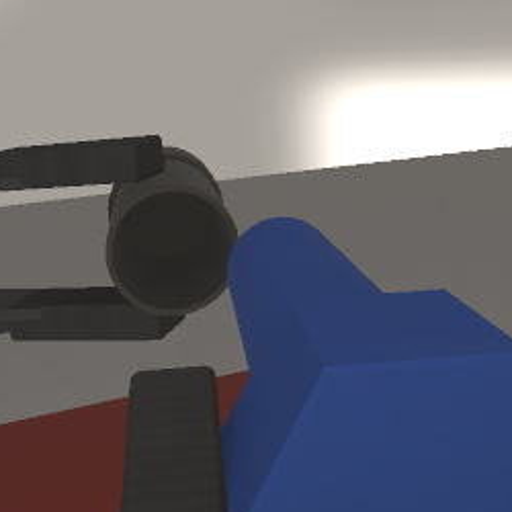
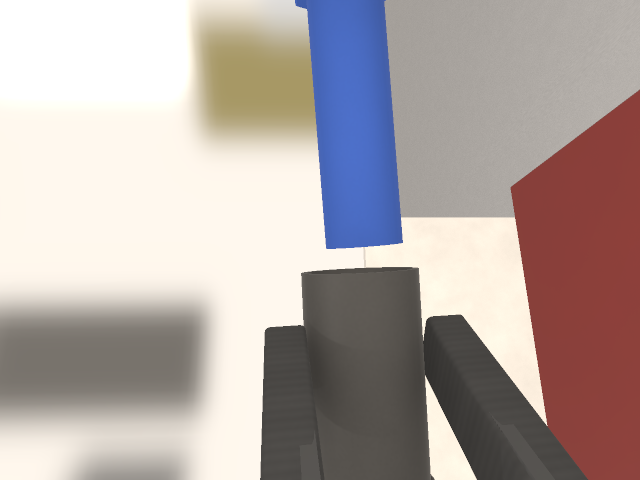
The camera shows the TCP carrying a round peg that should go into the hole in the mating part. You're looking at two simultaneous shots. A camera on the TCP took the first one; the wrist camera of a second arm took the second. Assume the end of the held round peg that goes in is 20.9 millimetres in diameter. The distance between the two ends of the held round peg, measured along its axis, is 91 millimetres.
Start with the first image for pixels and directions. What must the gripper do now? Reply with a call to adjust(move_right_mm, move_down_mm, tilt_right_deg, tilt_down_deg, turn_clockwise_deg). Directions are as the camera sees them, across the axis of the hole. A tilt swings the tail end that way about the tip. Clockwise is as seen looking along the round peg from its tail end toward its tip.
adjust(-20.1, -3.5, 3, 2, 0)
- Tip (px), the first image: (281, 271)
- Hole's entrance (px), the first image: (173, 250)
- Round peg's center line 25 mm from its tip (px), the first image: (301, 305)
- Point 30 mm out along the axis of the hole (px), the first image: (181, 293)
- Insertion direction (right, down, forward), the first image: [-0.18, -0.11, 0.98]
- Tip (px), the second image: (364, 245)
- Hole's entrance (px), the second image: (359, 270)
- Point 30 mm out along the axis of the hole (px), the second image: (352, 136)
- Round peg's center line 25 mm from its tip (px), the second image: (356, 154)
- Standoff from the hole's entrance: 5.8 mm
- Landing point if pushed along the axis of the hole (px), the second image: (365, 266)
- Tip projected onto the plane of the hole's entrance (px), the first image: (276, 264)
